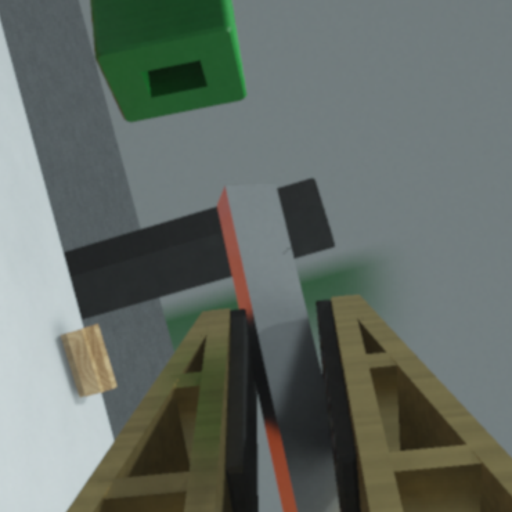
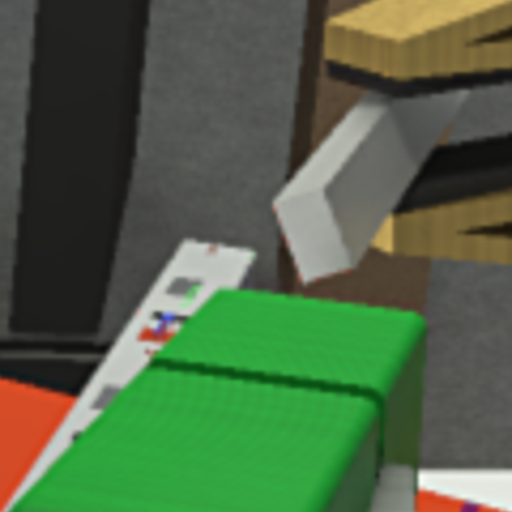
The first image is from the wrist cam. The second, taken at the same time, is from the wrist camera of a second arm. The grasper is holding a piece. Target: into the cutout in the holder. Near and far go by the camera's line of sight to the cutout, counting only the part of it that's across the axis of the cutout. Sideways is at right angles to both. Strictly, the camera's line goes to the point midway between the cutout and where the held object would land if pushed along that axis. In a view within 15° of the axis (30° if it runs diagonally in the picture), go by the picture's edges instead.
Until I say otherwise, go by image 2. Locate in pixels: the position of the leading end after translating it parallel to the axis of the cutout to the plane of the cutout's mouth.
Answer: [243, 318]
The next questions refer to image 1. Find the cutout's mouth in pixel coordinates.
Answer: [174, 79]
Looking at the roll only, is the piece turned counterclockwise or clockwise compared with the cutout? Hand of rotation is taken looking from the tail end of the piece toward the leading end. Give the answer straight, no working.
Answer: Clockwise
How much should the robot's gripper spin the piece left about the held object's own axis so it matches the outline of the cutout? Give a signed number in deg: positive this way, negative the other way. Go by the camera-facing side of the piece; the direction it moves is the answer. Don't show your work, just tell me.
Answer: 23
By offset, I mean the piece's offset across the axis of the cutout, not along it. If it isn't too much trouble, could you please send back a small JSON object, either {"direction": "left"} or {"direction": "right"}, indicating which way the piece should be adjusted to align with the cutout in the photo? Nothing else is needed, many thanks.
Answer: {"direction": "left"}
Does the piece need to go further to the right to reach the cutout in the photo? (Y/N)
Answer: N
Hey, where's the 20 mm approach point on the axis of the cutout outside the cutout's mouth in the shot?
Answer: [191, 205]
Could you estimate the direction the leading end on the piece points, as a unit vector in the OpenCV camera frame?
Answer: [-0.20, -0.92, 0.34]
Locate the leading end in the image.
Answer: [245, 193]
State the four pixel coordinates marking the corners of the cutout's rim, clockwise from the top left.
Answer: [140, 72], [200, 60], [207, 86], [151, 97]
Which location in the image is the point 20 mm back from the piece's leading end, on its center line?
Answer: [275, 324]
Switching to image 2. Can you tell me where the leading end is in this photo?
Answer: [312, 236]
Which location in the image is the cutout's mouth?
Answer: [312, 421]
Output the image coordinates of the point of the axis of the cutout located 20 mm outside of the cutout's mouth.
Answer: [383, 310]
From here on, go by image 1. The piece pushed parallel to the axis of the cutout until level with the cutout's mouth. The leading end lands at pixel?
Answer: [230, 93]
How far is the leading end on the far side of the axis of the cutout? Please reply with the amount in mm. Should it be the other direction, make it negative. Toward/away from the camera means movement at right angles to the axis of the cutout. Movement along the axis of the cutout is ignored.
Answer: 5
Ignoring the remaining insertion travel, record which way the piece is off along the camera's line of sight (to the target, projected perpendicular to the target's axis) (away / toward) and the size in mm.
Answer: Away, 5 mm
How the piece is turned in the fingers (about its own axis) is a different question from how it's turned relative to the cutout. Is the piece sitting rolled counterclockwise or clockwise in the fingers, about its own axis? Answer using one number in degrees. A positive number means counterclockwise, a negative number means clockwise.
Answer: -21
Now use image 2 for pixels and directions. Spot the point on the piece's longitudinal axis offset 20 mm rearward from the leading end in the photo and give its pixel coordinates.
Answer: [377, 150]
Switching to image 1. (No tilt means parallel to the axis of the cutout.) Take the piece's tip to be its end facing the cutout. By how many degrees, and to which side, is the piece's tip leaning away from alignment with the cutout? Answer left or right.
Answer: 4 degrees, left
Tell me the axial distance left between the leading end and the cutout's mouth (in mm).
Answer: 17
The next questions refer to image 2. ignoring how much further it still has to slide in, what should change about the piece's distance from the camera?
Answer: make it farther
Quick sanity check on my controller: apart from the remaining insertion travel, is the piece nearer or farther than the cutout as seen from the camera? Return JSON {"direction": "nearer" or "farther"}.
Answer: {"direction": "nearer"}
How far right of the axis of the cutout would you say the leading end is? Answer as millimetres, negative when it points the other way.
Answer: -8
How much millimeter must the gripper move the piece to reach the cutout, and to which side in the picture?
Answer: 8 mm to the right
